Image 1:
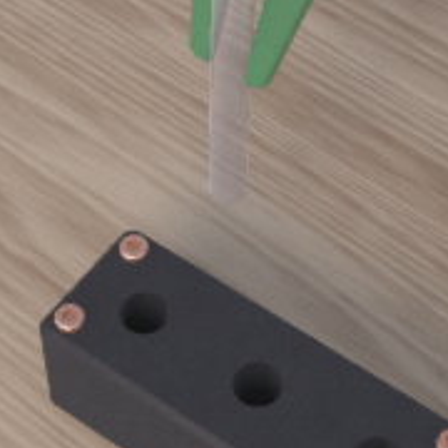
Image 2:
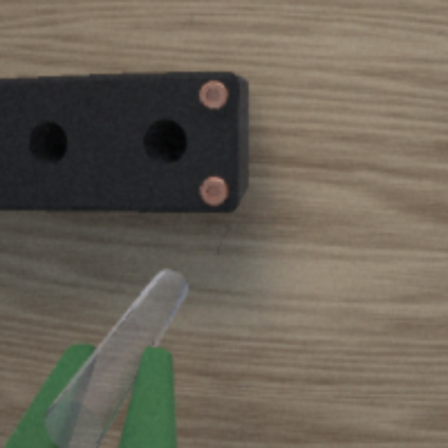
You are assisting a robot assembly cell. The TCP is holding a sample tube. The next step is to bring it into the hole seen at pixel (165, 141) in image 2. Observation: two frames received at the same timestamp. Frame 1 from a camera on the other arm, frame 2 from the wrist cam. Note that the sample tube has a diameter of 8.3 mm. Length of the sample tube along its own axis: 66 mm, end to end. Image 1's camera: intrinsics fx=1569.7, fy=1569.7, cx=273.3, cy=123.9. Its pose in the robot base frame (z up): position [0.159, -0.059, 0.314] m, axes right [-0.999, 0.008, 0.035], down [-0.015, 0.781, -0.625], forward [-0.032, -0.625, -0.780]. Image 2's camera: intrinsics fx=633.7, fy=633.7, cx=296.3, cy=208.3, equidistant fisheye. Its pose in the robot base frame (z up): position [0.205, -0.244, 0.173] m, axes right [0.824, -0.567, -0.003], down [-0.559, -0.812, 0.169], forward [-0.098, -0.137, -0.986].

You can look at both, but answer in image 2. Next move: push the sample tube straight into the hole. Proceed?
Not yet. Shift the sample tube 1.5 mm left and 32.2 mm up in the image. Then guide it straight in.
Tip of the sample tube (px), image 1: (227,190)
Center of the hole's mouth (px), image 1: (144,313)
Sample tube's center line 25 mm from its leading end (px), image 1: (229,119)
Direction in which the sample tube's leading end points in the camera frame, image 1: [-0.04, 0.62, 0.78]
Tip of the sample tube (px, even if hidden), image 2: (170,286)
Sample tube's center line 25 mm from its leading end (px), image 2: (144,323)
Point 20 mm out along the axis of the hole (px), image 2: (144,148)
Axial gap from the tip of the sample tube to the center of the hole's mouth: 6.4 mm
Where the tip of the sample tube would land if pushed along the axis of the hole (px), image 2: (176,278)
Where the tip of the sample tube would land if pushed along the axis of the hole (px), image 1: (227,208)
